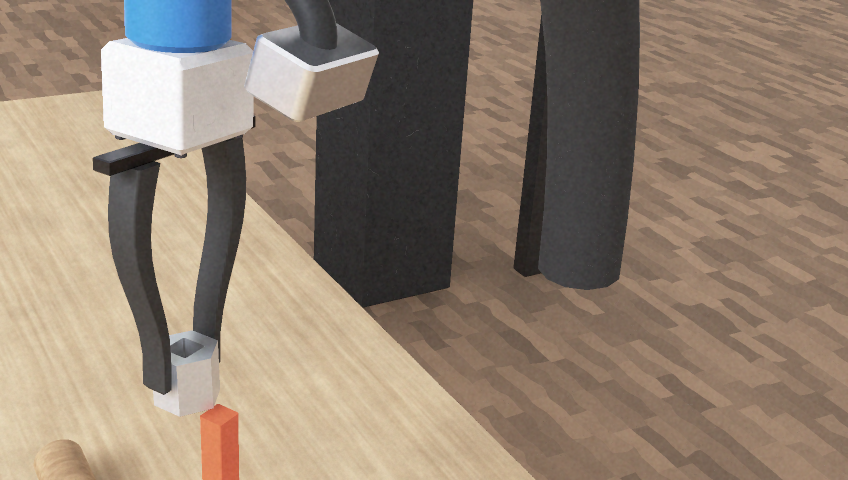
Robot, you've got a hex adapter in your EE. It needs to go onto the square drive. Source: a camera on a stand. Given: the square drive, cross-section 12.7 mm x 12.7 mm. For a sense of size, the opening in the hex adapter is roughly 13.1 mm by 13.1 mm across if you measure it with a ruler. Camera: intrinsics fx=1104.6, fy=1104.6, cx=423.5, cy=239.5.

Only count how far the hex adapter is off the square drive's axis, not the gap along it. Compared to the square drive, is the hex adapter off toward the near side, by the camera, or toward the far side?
Toward the far side, 12 mm.
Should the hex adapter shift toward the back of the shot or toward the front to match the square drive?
Toward the front
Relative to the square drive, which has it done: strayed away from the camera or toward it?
away
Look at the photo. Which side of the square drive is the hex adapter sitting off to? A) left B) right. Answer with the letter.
A
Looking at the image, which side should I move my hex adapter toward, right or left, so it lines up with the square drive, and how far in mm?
Right, 14 mm
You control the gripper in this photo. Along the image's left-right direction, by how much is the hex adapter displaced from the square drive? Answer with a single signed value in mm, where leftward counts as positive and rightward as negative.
+14 mm
